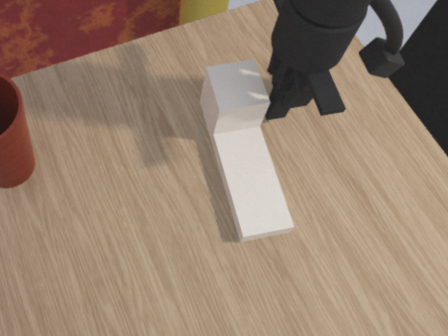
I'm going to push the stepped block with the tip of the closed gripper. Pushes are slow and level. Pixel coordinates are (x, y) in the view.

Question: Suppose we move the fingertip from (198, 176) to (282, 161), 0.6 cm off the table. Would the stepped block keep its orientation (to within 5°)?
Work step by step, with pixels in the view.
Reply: In the view, it goes mostly right.
The center of mass is at (238, 130). Projected to the push's height, it's at (236, 138).
The push's line passes below the center of mass.
Pushing right, below the center of mass, turns it counterclockwise.
Answer: No
